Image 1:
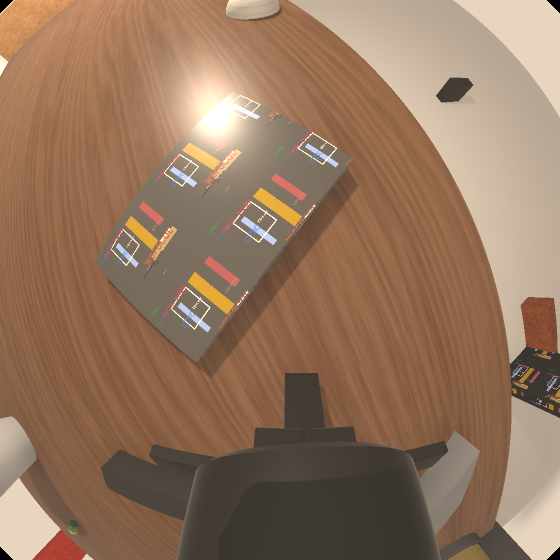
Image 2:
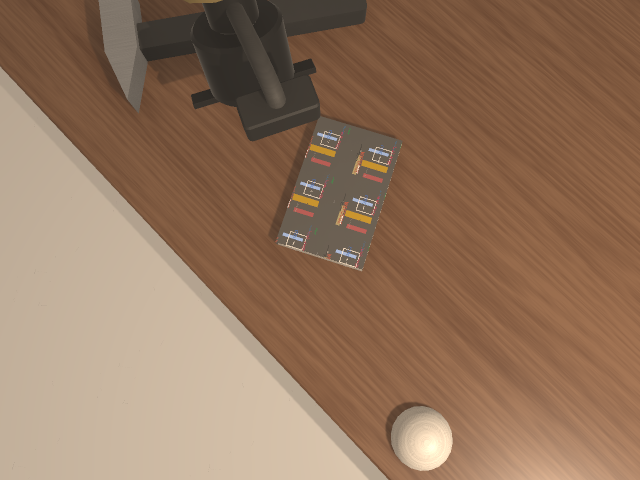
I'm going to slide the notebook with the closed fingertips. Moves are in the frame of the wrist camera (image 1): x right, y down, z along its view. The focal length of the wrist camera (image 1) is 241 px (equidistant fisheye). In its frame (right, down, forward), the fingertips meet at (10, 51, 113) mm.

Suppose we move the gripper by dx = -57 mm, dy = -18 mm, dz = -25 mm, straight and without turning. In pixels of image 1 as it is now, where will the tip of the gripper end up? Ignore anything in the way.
(165, 360)

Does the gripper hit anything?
No.
